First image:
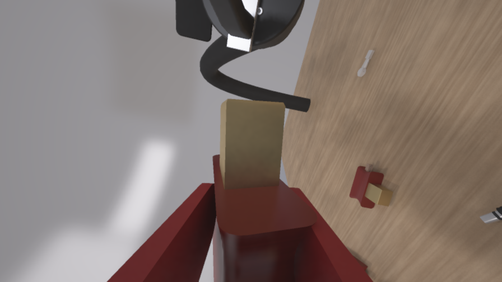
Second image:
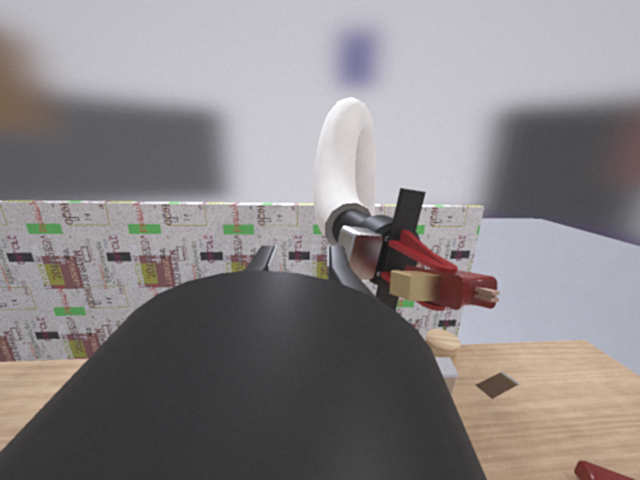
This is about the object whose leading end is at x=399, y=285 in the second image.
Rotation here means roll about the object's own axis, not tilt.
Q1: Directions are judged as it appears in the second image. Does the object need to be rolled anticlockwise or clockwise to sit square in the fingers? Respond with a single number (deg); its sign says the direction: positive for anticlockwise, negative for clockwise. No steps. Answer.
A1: -15
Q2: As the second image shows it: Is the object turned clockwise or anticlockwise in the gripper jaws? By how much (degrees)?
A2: anticlockwise, 15 degrees
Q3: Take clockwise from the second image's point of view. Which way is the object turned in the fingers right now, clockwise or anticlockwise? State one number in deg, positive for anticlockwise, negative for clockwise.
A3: 15
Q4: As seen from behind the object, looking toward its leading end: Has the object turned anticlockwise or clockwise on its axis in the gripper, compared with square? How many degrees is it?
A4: clockwise, 15 degrees
